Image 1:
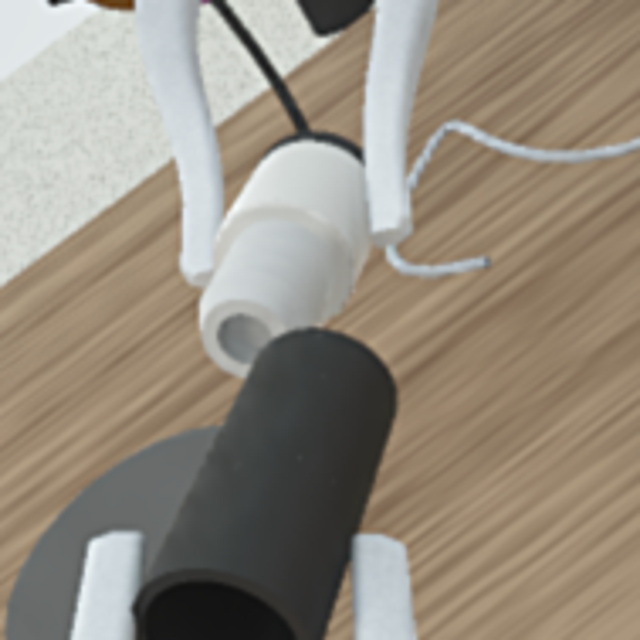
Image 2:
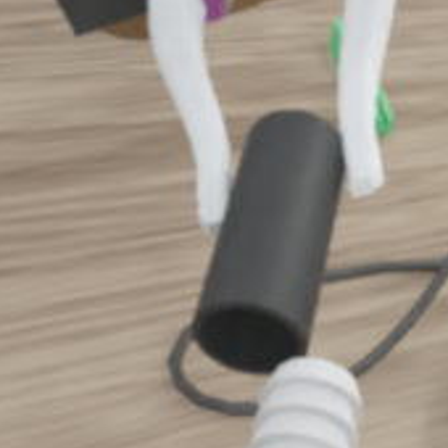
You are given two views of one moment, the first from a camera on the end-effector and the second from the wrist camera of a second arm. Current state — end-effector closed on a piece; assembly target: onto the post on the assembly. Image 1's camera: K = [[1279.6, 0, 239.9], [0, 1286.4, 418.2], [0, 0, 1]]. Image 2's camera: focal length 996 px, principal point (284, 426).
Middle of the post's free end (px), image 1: (245, 339)
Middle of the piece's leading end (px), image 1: (323, 392)
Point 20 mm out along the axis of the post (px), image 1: (205, 416)
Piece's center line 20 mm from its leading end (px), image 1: (288, 478)
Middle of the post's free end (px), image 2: (315, 383)
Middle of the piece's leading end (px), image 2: (249, 340)
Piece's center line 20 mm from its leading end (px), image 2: (269, 258)
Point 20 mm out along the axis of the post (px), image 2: (333, 294)
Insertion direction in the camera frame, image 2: [-0.18, 0.82, -0.54]
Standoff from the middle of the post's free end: 10.4 mm
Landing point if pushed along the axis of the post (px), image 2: (237, 387)
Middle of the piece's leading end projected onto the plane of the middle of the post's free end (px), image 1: (339, 352)
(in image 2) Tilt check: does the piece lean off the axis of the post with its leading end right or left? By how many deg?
0°
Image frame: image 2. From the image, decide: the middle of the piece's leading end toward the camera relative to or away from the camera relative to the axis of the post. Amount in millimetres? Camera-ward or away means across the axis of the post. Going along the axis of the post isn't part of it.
Away, 6.3 mm
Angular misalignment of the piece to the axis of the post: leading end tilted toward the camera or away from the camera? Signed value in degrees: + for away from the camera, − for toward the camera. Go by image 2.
0
